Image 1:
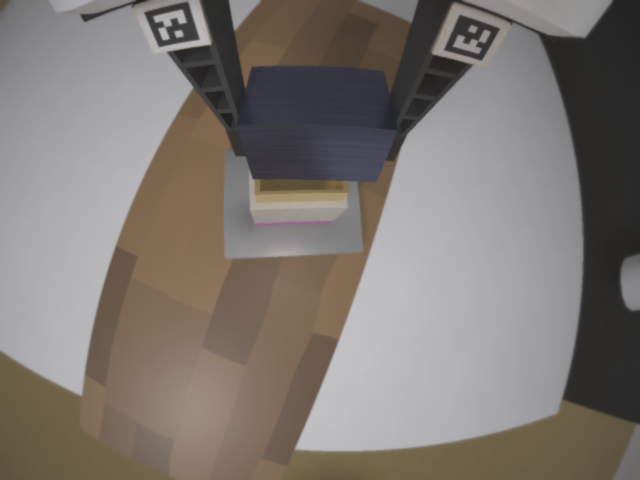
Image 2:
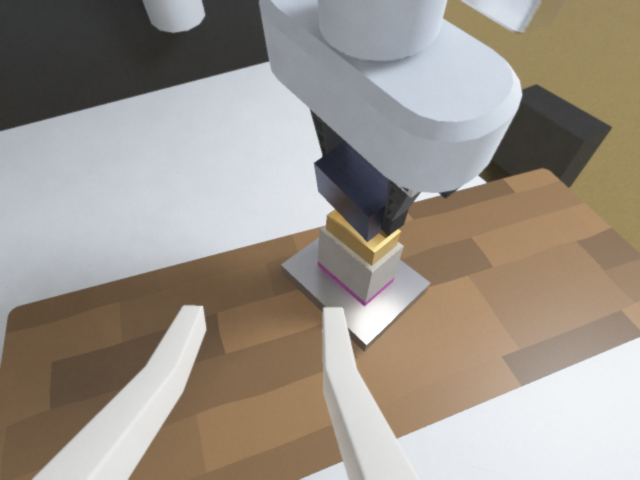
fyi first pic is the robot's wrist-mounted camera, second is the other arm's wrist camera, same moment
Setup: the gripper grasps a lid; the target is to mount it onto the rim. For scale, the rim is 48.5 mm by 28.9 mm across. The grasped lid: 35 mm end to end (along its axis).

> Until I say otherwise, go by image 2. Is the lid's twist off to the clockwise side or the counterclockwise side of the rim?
clockwise

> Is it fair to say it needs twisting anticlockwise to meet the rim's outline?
Yes

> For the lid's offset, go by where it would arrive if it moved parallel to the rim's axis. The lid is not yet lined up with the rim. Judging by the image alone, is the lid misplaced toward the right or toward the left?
Toward the left

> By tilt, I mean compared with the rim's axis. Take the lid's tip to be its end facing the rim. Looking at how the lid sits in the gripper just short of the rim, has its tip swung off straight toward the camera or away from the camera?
Its tip has swung 14° away from the camera.

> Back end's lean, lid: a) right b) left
b

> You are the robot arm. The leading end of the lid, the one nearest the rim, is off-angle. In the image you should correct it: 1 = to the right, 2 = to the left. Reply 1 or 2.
2

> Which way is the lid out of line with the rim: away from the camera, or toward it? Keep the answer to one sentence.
It is out of line away from the camera.

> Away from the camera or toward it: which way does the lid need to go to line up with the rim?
toward
